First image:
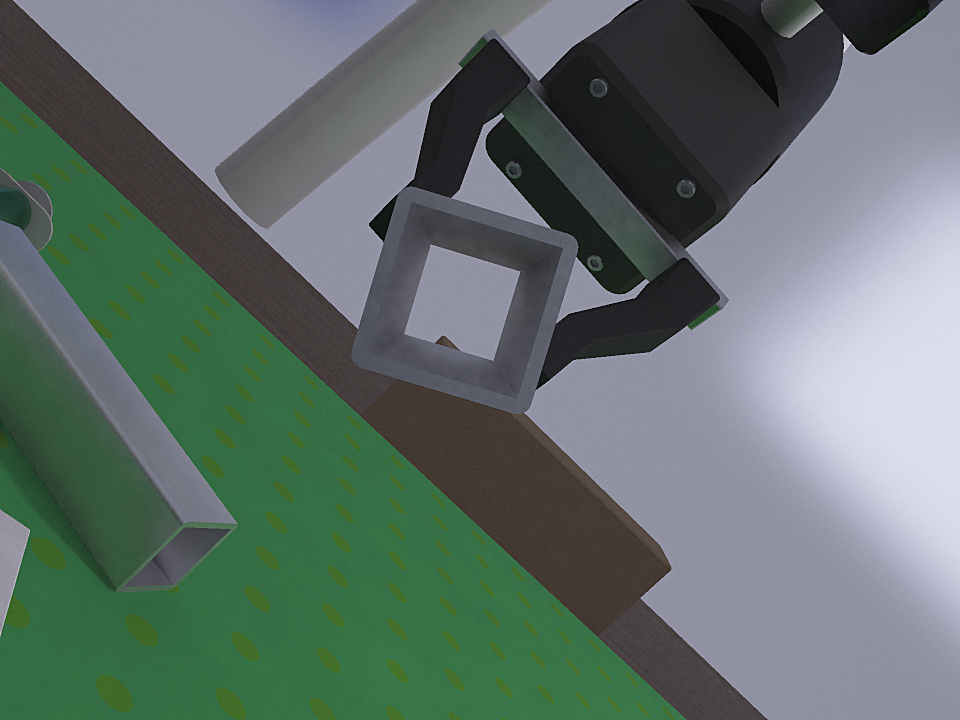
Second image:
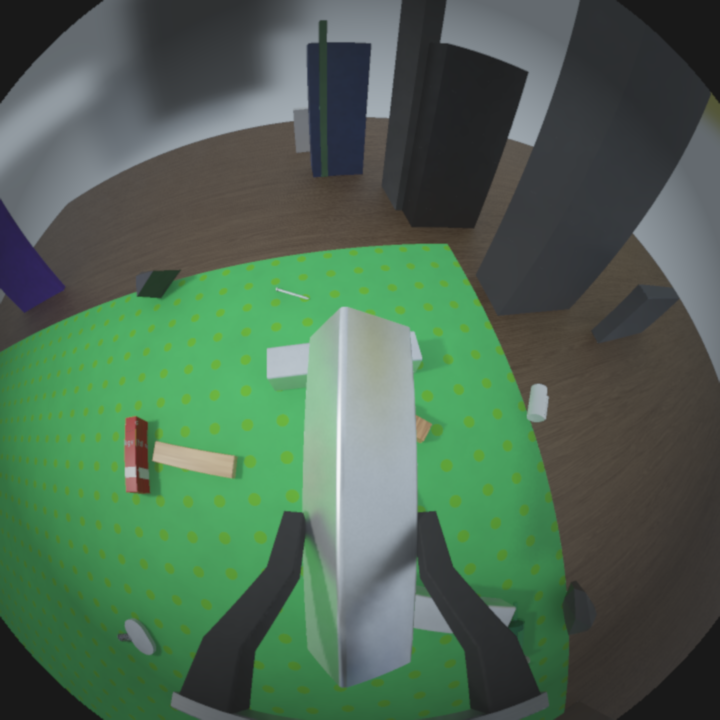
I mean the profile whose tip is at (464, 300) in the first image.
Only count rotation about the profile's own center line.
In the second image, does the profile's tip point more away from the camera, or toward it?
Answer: away
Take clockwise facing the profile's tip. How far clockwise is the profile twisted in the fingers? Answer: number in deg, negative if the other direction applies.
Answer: -32
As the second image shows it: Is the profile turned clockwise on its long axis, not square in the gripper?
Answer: yes
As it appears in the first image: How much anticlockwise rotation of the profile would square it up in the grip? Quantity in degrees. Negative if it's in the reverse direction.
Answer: -32
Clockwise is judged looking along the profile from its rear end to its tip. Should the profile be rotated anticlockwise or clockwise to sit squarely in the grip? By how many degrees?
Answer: anticlockwise, 32 degrees
